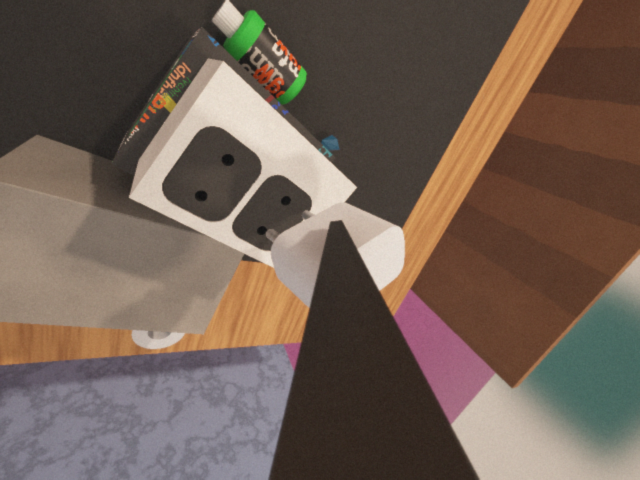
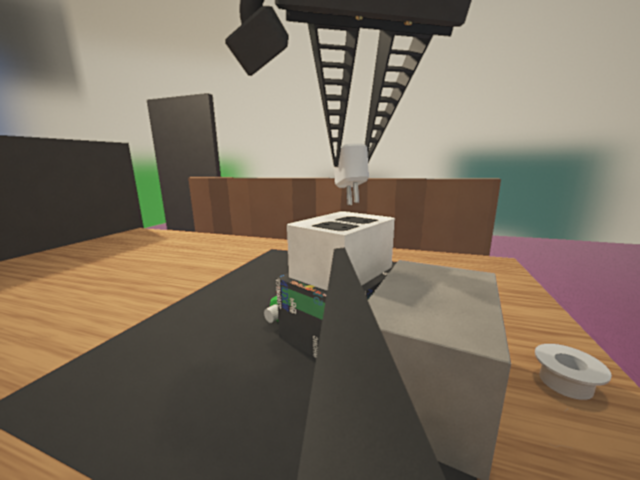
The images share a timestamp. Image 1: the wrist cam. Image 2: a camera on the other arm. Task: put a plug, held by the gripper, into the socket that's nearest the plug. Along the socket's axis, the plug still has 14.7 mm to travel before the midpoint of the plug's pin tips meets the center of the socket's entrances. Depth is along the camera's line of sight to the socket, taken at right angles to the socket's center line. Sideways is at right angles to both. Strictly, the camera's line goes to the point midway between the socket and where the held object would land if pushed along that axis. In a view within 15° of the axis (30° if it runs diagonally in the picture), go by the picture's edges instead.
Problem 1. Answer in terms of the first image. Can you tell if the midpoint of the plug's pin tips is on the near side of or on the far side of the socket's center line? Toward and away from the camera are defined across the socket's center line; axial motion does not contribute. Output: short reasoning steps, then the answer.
The first image: tip at (287, 223), socket at (273, 215)
The second image: tip at (353, 203), socket at (356, 219)
Let g be the gap along the axis, d the offset away from the first image's camera, and s the offset to the right in the first image
s ≈ 3.5 mm
In the first image it looks 6.2 mm out along the axis: 0.52 g + 0.86 d - 0.02 s = 6.2
In the second image it looks 14.8 mm out along the axis: 0.98 g + 0.12 d + 0.16 s = 14.8
Solving: g = 14.7 mm, d = -1.6 mm
So: near side

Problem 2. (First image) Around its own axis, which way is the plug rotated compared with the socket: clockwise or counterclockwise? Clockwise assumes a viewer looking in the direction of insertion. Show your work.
Across its tip, its midline runs from (265, 235) to (308, 212)
Matched to the socket, that would run from (274, 245) to (301, 201)
So it's rolled about 37° clockwise
So: clockwise

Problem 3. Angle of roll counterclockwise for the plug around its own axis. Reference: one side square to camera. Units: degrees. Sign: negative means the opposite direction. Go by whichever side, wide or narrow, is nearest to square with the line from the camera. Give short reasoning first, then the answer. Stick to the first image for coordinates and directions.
Across its tip, its midline runs from (265, 235) to (308, 212)
Square to the camera, that would run from (273, 245) to (302, 201)
So it's rolled about 35° clockwise
So: -35

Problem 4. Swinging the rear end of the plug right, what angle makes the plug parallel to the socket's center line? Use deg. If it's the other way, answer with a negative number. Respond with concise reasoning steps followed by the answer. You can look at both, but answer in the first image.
Tip at (287, 223)
20 mm back along its center line: (314, 241)
If it were straight, that would be at (304, 246)
The difference has a component of 12.0 px right
At about 2.53 px/mm, that's 12.0 / 2.53 = 4.7 mm
Its rear end leans asin(4.7 / 20) = 14° that way, so its tip points left
So: -14
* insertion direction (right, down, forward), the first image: [-0.41, -0.50, 0.76]
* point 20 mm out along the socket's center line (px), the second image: (357, 198)
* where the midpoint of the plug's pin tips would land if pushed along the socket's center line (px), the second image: (352, 219)
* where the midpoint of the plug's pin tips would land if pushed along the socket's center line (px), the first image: (278, 209)
